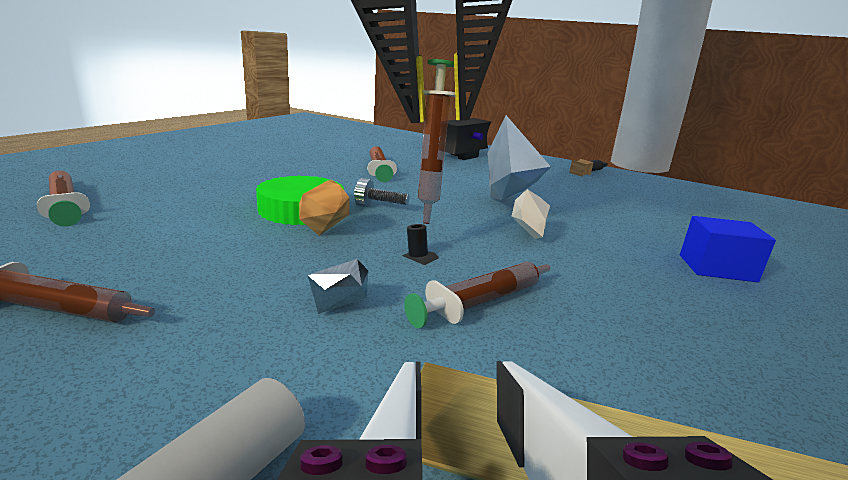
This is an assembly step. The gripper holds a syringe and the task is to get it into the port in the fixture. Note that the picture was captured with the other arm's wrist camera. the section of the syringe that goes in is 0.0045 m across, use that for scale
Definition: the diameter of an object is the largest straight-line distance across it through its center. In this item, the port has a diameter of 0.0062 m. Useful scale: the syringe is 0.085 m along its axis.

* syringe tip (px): [426, 223]
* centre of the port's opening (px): [416, 226]
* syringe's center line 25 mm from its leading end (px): [430, 178]
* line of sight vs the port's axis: 74.2 deg
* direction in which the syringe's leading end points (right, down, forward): [-0.09, 0.97, 0.23]

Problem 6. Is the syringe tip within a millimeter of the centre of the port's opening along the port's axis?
yes
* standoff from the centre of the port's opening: 0.4 mm
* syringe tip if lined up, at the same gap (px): [416, 225]
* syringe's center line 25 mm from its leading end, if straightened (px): [423, 178]
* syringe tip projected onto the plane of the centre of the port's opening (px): [426, 223]

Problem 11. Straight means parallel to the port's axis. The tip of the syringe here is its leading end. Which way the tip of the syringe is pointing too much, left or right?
It points too much to the left.

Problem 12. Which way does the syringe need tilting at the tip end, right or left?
Right

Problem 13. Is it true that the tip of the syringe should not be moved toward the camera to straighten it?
Yes

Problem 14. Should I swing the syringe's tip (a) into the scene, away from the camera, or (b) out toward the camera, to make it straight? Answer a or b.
a

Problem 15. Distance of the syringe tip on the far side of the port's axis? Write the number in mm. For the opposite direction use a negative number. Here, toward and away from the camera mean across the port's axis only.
4.0

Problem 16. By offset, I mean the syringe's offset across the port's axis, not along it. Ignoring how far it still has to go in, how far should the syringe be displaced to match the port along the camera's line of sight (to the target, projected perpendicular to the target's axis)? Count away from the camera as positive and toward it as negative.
-4.0 mm

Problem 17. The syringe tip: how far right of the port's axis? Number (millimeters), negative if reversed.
5.5

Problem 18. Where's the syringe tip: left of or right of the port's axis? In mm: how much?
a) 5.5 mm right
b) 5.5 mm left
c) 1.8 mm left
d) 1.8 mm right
a

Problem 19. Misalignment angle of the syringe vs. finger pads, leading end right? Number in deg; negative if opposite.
-8.1
